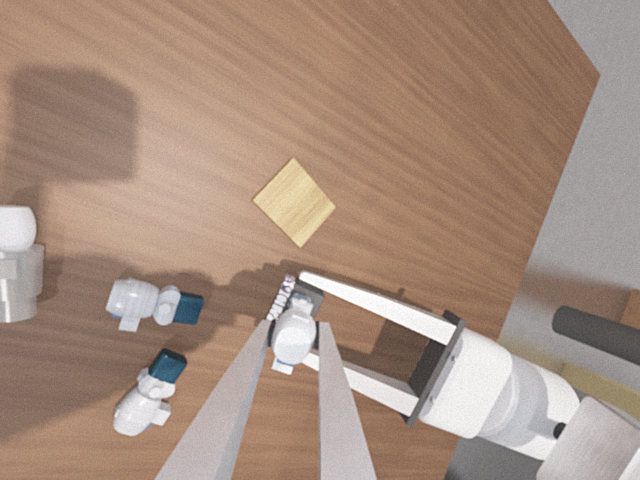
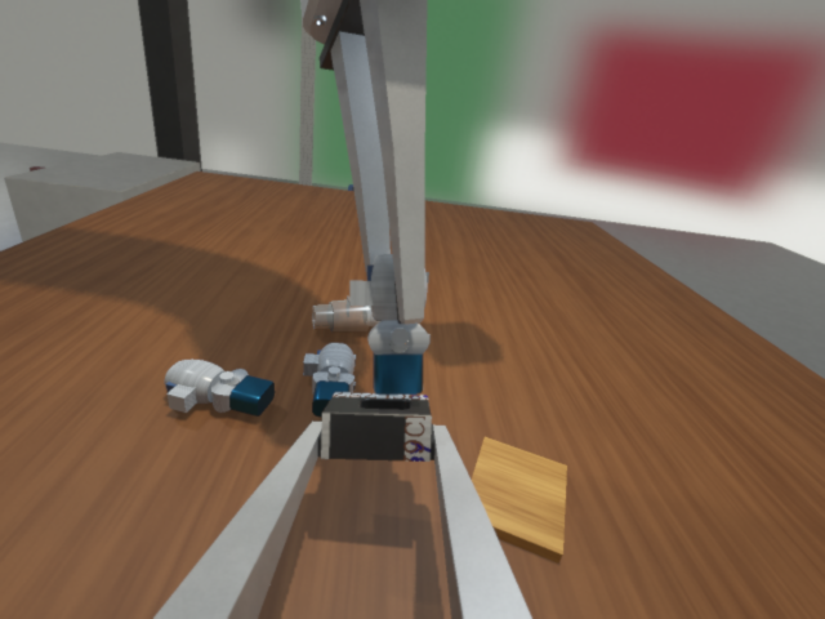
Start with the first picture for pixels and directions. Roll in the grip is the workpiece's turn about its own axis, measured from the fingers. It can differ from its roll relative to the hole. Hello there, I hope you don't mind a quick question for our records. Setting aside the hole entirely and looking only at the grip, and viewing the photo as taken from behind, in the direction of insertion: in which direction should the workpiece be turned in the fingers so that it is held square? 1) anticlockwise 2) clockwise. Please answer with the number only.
1
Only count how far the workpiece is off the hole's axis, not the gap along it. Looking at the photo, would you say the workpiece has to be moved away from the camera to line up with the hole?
Yes
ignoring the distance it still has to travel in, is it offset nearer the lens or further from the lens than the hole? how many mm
nearer the lens, 4.6 mm
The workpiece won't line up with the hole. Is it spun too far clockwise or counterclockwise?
It's spun 6° too far counterclockwise.
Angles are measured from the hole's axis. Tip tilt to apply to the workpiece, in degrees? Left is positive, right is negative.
+3°
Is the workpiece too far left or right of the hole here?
right
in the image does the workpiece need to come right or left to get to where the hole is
left
